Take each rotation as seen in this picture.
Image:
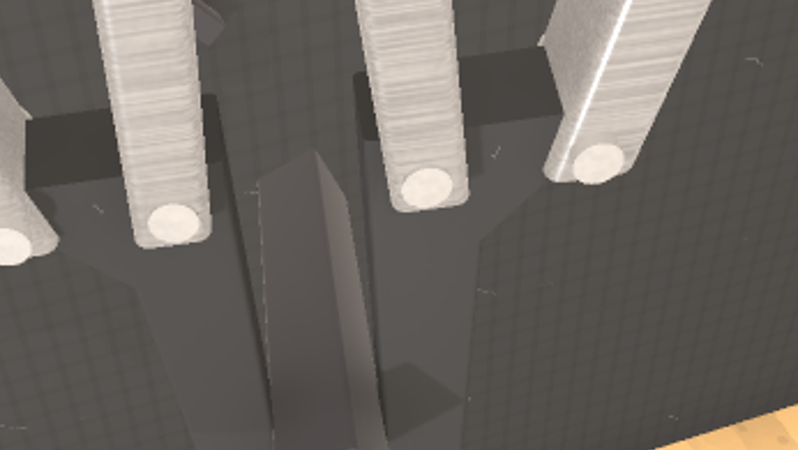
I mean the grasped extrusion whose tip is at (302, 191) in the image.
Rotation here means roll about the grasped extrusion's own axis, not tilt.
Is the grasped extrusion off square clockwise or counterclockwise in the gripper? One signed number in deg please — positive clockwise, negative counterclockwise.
-24

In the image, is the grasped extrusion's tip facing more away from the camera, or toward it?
Away

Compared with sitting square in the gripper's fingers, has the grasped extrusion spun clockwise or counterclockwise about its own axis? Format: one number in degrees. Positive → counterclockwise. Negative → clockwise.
24
